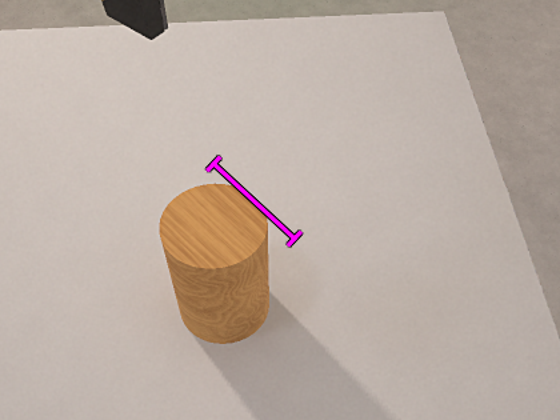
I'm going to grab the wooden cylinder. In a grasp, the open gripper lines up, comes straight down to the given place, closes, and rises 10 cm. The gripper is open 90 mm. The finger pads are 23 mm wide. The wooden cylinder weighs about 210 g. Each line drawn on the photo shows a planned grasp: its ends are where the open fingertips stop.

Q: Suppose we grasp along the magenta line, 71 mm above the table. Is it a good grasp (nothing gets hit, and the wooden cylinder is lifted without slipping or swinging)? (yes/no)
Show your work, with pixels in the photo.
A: Open fingertips: (213, 163) and (294, 238)
Way in: clear.
The fingers overlap it by 25 mm from their tips.
They only catch its edge, so the first finger pushes it aside.
Answer: no
